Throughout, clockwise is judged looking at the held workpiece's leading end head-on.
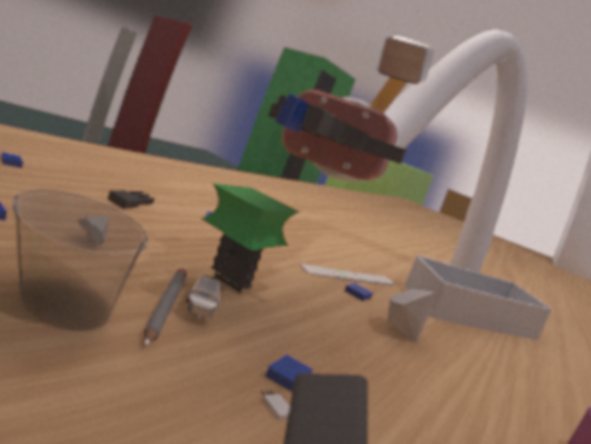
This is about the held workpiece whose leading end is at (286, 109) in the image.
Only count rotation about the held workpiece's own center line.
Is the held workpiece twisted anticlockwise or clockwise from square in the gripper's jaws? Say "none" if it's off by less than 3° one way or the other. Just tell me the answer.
clockwise
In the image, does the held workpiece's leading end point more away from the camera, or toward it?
toward
